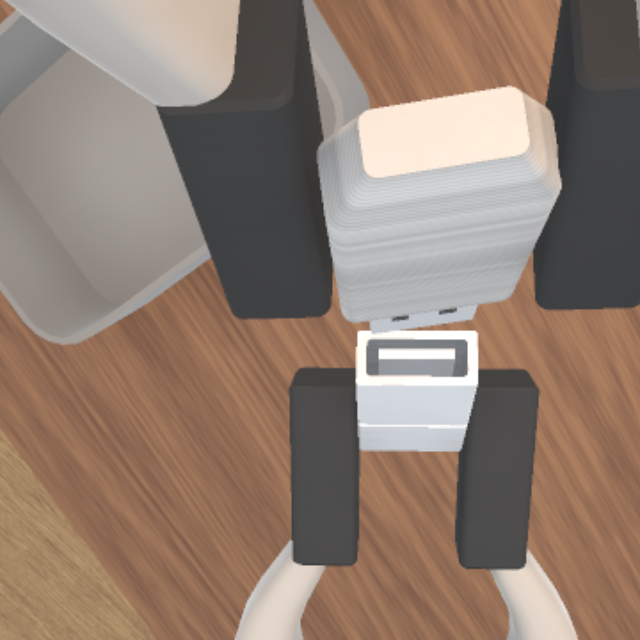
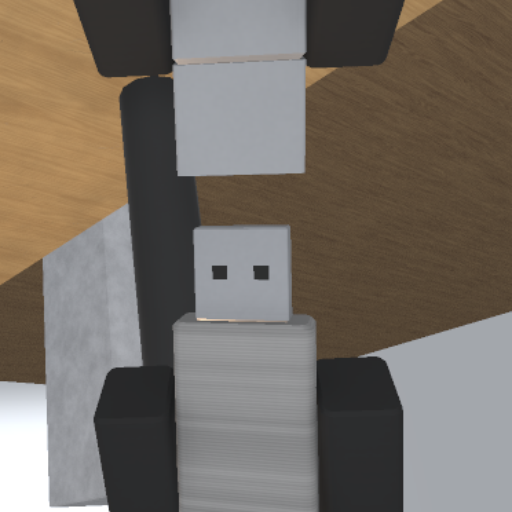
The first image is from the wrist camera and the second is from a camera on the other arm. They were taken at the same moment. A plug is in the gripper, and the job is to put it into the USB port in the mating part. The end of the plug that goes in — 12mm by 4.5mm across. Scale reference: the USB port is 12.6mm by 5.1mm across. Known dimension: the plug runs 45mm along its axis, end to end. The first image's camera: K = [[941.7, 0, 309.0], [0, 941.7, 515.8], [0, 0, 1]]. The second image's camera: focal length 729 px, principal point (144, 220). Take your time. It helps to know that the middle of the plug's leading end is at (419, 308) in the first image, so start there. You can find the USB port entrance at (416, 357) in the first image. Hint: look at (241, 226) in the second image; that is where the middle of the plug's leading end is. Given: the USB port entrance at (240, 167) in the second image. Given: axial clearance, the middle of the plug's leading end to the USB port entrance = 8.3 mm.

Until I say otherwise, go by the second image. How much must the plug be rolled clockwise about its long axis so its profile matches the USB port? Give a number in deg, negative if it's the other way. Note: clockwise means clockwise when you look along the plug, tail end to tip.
9
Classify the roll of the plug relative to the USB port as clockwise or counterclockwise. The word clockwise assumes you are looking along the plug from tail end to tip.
Counterclockwise
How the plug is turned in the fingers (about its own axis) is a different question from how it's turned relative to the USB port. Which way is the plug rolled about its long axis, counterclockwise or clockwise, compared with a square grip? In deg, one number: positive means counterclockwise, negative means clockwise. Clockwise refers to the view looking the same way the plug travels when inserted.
8
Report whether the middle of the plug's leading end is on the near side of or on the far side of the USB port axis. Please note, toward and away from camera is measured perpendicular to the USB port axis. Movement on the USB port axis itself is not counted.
Far side
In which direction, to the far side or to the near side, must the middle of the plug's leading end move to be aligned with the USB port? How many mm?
2 mm to the near side
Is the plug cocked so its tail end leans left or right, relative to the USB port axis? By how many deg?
0°
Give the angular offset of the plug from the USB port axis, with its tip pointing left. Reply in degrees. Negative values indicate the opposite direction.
0
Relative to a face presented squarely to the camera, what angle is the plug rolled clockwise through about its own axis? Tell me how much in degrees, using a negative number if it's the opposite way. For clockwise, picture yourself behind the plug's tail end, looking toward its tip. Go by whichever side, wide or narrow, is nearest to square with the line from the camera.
-9
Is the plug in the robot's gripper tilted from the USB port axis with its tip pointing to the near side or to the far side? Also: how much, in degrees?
13° to the far side
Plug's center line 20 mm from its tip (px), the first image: (427, 252)
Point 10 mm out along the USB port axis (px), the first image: (420, 319)
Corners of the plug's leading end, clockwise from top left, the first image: (366, 297), (468, 282), (473, 319), (371, 335)
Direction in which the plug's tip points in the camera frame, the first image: [0.08, 0.05, 1.00]
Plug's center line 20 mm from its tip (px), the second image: (245, 378)
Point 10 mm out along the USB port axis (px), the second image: (241, 244)
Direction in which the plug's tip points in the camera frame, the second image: [-0.03, -1.00, -0.06]
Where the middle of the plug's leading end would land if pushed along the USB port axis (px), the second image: (240, 163)
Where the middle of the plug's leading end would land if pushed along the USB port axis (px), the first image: (416, 341)
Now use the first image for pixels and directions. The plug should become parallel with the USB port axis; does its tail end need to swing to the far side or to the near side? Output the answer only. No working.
Far side
